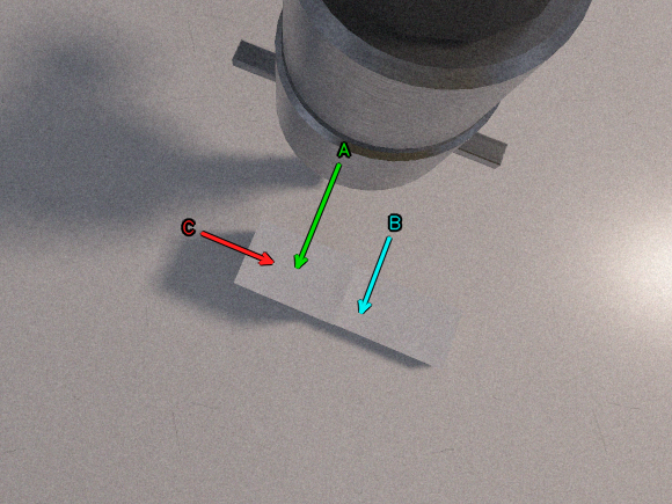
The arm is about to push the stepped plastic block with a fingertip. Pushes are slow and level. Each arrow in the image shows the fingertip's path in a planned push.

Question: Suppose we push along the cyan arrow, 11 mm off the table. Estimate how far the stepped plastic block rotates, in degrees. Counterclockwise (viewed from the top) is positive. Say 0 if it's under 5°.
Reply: -30
